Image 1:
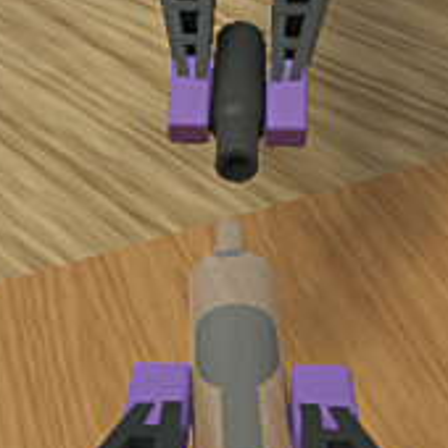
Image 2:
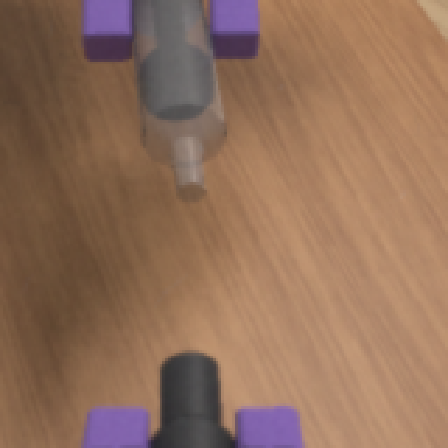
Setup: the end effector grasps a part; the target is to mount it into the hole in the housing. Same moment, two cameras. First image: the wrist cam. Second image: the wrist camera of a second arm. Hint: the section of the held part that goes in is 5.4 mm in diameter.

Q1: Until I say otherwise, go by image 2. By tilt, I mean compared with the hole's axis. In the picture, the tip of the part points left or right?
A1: right

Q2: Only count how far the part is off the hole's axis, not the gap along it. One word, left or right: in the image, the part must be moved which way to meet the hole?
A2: left

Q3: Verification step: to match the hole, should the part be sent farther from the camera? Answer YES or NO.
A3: YES

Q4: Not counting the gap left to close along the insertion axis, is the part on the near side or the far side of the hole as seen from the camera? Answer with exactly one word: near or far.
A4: near

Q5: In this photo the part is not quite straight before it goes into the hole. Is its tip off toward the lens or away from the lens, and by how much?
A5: Away from the lens, 2.7°

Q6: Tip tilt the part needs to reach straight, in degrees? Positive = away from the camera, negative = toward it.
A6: -2.7°
